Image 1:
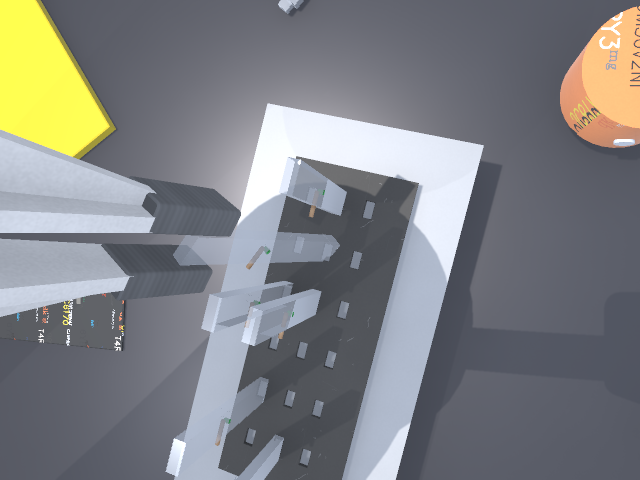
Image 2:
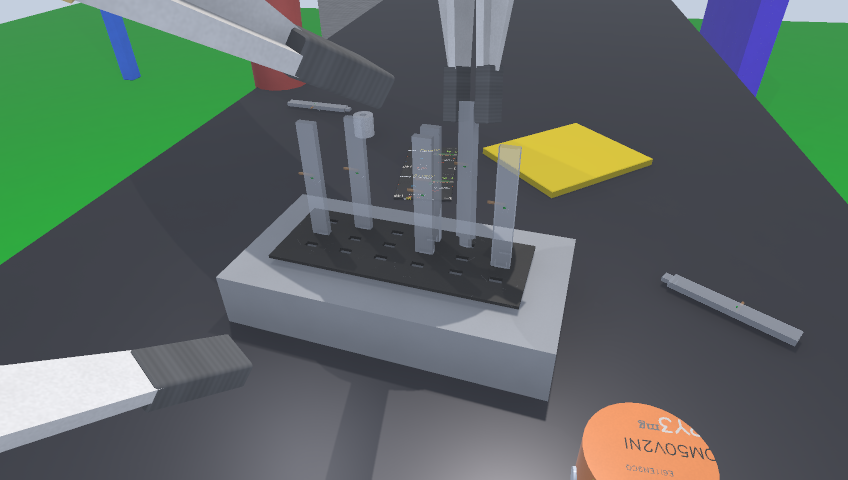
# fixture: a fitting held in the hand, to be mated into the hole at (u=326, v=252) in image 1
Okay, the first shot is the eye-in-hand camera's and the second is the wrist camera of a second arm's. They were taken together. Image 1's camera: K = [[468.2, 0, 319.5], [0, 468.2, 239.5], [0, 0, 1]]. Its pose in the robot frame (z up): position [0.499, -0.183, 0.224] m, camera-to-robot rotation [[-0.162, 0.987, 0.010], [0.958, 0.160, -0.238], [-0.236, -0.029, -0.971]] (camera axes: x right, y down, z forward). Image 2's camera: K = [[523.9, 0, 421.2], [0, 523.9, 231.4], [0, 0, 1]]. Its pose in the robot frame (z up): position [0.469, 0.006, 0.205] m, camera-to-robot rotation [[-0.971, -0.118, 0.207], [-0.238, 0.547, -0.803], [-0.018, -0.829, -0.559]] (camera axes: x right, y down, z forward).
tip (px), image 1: (333, 248)
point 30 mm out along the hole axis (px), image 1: (308, 252)
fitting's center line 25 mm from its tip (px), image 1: (297, 247)
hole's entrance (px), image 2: (461, 258)
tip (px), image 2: (465, 246)
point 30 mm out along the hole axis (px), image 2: (463, 212)
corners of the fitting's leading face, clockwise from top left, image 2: (459, 245), (463, 244), (471, 246), (467, 247)
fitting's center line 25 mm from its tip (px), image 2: (466, 200)
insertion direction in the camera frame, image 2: [0.02, 0.83, 0.56]
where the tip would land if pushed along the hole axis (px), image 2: (464, 264)
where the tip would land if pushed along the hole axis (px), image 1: (339, 248)
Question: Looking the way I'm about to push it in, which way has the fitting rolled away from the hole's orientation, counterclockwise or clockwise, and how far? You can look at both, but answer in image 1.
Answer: Clockwise, 30°.
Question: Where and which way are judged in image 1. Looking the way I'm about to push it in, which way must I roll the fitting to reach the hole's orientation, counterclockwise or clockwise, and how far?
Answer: Counterclockwise, 30°.
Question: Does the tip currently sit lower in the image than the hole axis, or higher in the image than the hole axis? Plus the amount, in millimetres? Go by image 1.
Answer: 1.6 mm higher
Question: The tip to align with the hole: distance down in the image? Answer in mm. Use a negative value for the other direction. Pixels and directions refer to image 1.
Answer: 1.6
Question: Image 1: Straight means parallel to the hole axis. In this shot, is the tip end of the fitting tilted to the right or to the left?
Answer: It's tilted to the right.
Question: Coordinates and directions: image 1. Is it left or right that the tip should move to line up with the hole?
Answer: left
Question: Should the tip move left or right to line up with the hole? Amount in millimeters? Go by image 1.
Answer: 5.6 mm left
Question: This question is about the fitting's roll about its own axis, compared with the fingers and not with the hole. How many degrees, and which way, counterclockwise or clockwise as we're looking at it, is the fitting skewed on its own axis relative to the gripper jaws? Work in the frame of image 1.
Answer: 10 degrees clockwise
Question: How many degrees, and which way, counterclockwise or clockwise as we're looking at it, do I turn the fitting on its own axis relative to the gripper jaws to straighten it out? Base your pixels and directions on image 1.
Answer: 10 degrees counterclockwise
